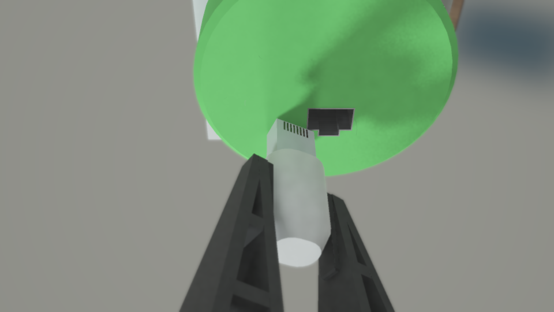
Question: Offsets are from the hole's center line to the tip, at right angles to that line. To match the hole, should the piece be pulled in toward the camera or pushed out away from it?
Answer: Pulled in

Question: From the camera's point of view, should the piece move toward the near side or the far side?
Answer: Toward the near side.

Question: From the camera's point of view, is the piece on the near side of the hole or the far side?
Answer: The far side.

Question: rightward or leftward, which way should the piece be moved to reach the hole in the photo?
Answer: rightward

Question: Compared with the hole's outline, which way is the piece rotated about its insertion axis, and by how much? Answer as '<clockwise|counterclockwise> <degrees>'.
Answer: clockwise 24

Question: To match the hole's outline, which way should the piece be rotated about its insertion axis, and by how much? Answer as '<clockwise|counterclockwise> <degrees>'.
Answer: counterclockwise 24
